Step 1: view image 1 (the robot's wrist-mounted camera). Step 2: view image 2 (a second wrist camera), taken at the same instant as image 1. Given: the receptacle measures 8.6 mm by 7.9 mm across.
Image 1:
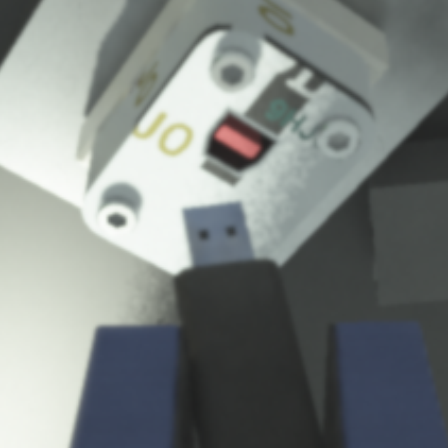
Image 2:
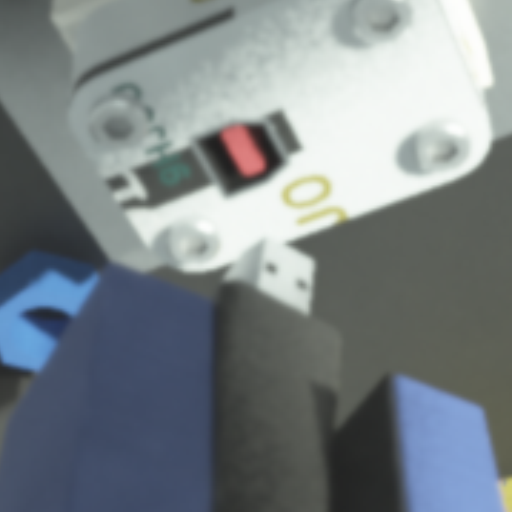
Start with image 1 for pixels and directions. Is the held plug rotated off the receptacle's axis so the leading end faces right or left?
Left

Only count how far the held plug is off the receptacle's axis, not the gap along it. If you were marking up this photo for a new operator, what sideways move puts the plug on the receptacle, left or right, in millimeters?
Right, 3 mm

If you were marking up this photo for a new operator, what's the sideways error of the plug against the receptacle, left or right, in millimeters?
Left, 3 mm

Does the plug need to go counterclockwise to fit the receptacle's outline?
No

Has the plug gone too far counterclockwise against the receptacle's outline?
Yes

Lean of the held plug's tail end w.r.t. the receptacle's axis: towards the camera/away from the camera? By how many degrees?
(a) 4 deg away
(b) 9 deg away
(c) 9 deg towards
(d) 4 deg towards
a
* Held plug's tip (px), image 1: [211, 223]
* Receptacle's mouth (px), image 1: [237, 145]
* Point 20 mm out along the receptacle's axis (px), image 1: [235, 235]
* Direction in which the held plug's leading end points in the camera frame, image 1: [-0.17, -0.79, 0.59]
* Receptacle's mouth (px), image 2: [242, 155]
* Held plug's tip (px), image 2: [272, 272]
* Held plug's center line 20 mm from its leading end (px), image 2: [256, 386]
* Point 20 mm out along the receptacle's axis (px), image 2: [247, 274]
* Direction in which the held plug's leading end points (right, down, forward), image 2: [0.09, -0.62, 0.78]
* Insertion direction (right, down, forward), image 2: [-0.02, -0.73, 0.68]
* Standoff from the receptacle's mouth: 18 mm
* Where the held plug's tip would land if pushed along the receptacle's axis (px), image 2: [266, 167]
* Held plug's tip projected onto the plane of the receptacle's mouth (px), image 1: [215, 144]

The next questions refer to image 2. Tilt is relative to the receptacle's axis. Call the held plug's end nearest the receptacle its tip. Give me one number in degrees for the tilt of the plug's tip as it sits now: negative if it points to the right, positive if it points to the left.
-6°

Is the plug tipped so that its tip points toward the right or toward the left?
Its tip points toward the right.
